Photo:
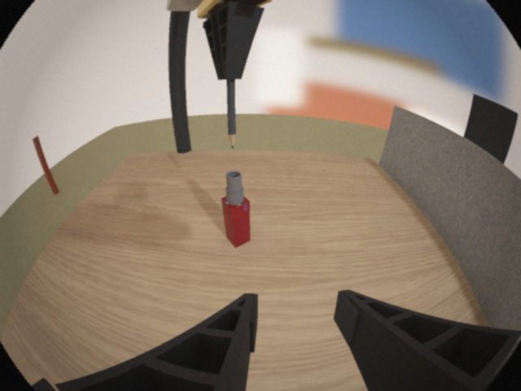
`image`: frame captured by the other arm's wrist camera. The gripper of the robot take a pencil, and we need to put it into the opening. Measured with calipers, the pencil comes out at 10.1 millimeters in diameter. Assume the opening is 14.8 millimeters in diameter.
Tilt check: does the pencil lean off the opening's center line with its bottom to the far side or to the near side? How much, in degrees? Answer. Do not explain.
0°

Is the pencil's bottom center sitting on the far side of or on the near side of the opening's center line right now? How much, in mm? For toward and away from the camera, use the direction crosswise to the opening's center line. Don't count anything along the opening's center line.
Can't tell exactly from this view: probably between 7.0 mm to the near side and 4.0 mm to the far side. A closer look or another angle would help.

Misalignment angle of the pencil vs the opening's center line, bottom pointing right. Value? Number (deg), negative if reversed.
0

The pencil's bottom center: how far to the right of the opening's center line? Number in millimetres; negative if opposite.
0.3

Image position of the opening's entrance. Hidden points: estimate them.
x=233, y=174

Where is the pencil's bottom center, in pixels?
x=232, y=148

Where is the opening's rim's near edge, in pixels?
x=233, y=177

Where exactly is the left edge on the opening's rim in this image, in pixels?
x=227, y=174

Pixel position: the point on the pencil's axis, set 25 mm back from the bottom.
x=231, y=127

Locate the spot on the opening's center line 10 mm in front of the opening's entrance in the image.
x=233, y=166

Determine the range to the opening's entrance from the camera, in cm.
22.8 cm

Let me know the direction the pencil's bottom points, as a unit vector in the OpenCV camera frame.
[-0.02, 0.81, 0.58]

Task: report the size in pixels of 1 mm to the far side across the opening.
0.4

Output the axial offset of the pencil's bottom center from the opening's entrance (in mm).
33.1

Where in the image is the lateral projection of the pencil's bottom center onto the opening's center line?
x=232, y=148

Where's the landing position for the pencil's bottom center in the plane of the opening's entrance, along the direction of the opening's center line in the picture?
x=233, y=174

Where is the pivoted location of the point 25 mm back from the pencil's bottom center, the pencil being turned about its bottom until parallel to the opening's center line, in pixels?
x=231, y=127
